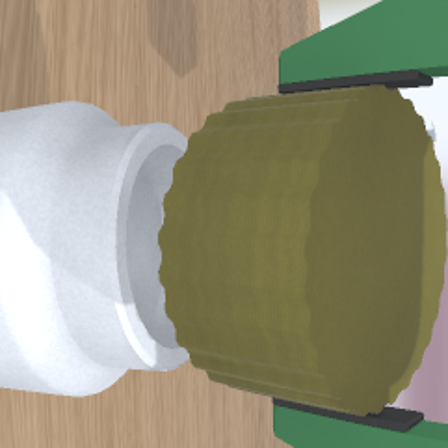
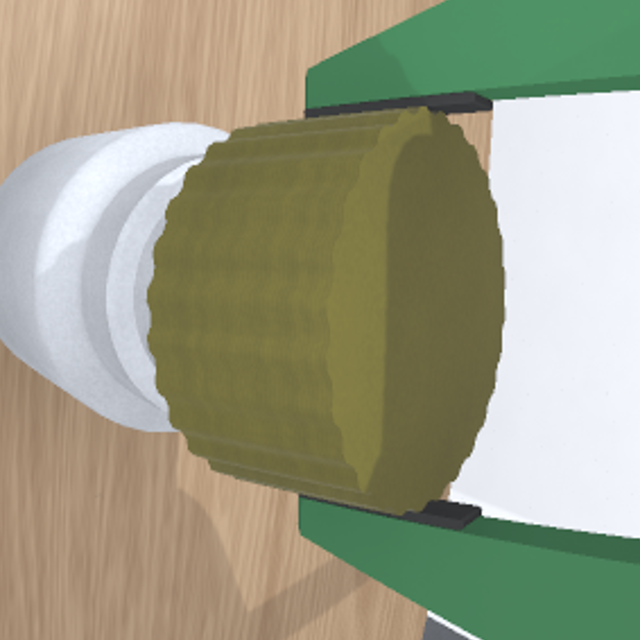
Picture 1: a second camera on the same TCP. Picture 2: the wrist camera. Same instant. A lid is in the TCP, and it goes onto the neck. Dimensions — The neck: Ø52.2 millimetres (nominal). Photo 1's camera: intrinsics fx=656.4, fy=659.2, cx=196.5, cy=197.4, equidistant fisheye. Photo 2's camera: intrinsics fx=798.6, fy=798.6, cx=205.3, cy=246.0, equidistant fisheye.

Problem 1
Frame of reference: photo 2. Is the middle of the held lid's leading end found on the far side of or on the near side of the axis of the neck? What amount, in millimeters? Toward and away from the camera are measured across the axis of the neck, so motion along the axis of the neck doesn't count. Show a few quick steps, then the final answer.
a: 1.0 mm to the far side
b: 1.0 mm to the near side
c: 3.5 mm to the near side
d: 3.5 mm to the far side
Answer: Photo 2: leading end at (274, 303), neck at (237, 292)
Photo 1: leading end at (260, 244), neck at (175, 246)
Let g be the gap along the axis, d the offset away from photo 2's camera, and s the offset downward in photo 2
s ≈ 0.5 mm
In photo 2 it looks 6.5 mm out along the axis: 0.54 g + 0.84 d = 6.5
In photo 1 it looks 17.4 mm out along the axis: 0.91 g - 0.42 d + 0.07 s = 17.4
Solving: g = 17.5 mm, d = -3.5 mm
Answer: c
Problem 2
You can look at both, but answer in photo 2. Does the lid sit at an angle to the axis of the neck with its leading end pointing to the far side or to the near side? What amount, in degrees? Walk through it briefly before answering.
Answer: If it were straight, the lid would be seen about 35° from end-on
It's seen about 53° from end-on
Its rear end leans 53 - 35 = 18° to the far side, so its leading end points to the near side
Answer: near side, 18°
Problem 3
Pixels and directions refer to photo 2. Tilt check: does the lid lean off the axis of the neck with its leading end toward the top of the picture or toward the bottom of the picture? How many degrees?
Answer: down, 7°
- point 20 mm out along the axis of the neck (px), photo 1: (267, 243)
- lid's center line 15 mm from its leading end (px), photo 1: (323, 247)
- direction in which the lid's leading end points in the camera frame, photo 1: [-0.75, -0.01, 0.67]
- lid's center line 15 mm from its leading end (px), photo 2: (352, 307)
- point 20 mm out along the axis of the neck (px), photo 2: (300, 305)
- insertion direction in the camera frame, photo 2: [-0.49, -0.07, 0.87]
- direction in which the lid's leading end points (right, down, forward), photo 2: [-0.75, -0.01, 0.67]
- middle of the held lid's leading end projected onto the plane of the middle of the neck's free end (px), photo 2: (221, 291)
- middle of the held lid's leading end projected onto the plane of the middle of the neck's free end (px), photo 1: (182, 246)
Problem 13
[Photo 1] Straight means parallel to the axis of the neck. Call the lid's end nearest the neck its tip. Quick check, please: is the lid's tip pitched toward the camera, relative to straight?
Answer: No
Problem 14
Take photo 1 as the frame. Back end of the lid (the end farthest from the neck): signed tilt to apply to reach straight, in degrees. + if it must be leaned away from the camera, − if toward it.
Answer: 19°
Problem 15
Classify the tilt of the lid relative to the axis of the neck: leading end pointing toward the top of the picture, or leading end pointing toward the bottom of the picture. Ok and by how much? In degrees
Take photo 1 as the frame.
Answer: up, 4°
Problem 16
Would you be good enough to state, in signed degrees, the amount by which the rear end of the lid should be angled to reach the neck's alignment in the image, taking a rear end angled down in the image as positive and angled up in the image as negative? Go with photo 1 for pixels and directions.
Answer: -4°
